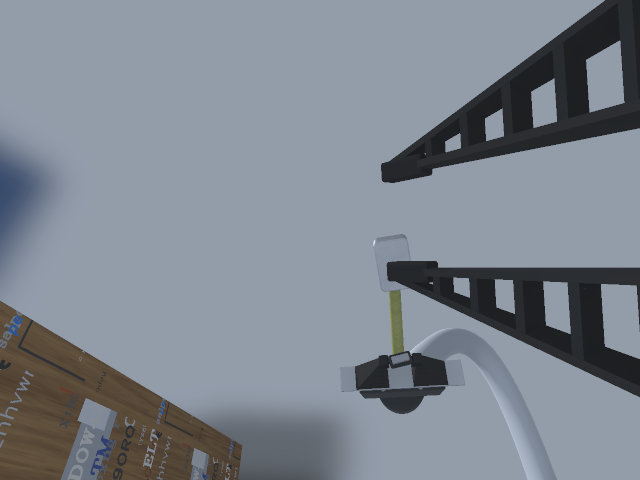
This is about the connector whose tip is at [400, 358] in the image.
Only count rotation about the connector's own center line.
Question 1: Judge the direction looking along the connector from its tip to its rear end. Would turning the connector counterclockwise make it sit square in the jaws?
No
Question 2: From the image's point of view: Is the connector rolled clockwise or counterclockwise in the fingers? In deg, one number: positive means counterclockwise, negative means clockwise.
10
